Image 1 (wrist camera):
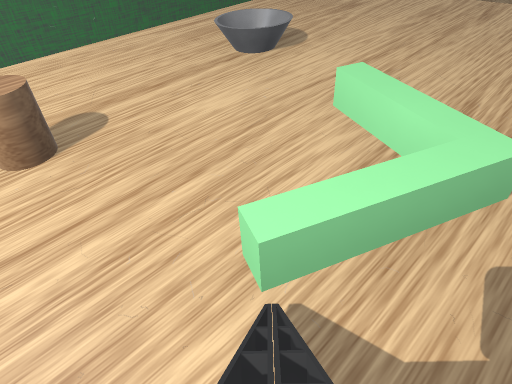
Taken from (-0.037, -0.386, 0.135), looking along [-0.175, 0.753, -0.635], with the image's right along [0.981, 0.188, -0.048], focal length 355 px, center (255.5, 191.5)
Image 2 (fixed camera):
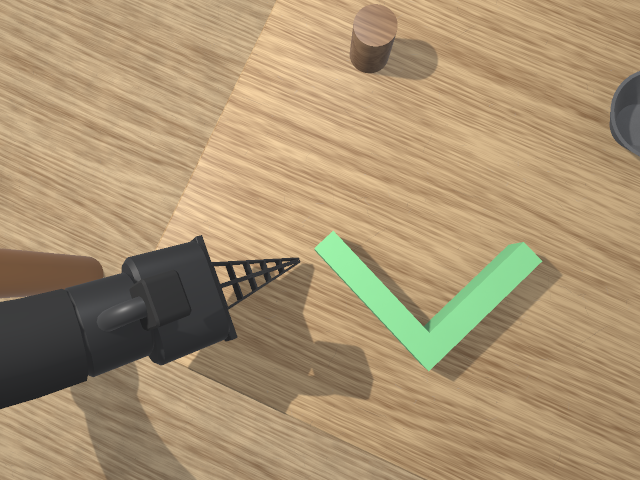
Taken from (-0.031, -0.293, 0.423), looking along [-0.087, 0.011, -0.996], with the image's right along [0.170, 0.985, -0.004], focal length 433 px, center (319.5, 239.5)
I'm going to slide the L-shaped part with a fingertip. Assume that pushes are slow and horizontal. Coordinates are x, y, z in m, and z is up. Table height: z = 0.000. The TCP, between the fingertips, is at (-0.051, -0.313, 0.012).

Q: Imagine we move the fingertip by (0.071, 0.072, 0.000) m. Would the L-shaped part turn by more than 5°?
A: No.

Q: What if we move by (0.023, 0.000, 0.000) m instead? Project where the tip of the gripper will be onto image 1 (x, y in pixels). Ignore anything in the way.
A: (333, 323)

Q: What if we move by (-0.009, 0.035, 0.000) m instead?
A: (264, 243)
